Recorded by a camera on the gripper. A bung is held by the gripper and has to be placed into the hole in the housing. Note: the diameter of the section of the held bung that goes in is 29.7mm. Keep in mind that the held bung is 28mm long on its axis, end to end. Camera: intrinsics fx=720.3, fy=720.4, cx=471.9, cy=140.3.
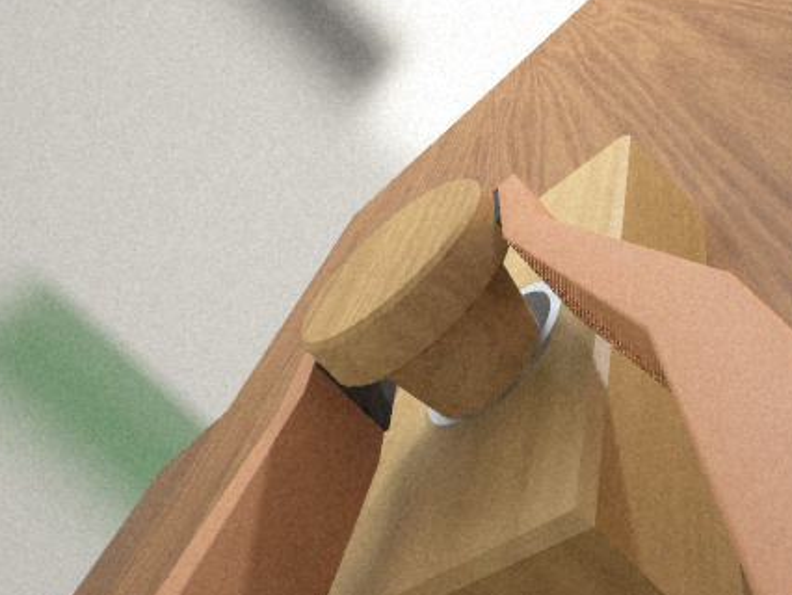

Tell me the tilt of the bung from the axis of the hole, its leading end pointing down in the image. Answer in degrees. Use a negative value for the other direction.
+2
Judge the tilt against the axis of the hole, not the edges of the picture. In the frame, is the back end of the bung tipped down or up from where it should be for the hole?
up
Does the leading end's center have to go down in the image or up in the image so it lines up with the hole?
Up
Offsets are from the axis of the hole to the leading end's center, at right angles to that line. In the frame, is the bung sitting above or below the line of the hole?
Below
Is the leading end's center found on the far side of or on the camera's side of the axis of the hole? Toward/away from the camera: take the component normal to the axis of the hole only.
Camera's side
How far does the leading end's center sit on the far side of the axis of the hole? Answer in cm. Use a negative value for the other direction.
-0.6
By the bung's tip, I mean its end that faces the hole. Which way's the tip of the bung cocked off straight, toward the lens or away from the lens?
Away
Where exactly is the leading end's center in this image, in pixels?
x=486, y=362
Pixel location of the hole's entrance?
x=493, y=348
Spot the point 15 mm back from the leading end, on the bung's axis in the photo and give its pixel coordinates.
x=435, y=307
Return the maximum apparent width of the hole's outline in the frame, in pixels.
156
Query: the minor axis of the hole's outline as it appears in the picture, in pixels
55
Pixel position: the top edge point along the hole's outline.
x=544, y=292
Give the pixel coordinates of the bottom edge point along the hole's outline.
x=439, y=407
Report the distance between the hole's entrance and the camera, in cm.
14.8 cm
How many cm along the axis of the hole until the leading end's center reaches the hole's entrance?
0.1 cm
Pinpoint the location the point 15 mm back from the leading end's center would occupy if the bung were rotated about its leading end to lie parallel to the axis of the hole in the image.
x=430, y=307
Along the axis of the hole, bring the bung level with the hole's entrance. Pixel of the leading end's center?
x=491, y=367
